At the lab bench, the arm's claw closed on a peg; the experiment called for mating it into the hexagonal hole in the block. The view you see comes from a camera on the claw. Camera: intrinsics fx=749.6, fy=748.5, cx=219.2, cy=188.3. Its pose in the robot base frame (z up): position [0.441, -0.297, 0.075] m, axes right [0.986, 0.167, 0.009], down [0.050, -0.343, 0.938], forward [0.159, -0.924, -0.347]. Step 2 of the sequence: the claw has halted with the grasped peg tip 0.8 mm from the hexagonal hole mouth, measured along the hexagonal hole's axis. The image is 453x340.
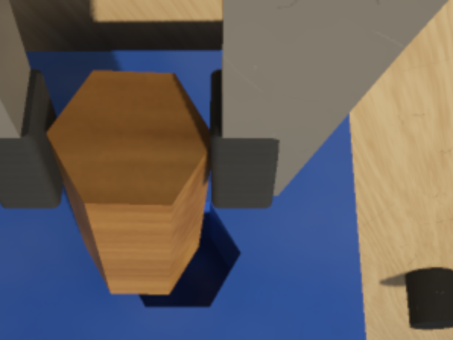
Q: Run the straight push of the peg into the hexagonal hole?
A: No. Swing the peg's back end 3.9° to the left, pivoting on its leading end. Move the peg 5.1 mm to the right and 2.5 mm nearer to the camera. Then guide it straight in.

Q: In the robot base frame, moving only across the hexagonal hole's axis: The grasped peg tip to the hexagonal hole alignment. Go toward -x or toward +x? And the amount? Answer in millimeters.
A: +x, 5.5 mm

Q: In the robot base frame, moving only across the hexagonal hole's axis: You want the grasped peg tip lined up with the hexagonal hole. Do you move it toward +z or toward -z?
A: +z

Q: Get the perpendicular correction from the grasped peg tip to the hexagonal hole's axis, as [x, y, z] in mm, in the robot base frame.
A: [5.5, 0.9, 1.1]

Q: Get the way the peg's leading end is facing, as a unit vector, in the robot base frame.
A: [0.10, -1.00, 0.00]

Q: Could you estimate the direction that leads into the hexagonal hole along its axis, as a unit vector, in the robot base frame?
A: [0.17, -0.99, 0.00]
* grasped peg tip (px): [141, 245]
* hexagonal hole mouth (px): [178, 253]
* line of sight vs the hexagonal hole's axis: 15.7°
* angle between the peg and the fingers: 8.8°
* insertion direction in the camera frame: [0.00, 0.35, 0.94]
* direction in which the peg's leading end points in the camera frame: [-0.07, 0.35, 0.93]
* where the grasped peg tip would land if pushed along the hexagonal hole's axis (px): [142, 247]
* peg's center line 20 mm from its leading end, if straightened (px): [126, 203]
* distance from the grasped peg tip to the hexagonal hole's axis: 5.7 mm
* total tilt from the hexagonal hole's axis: 4.0°
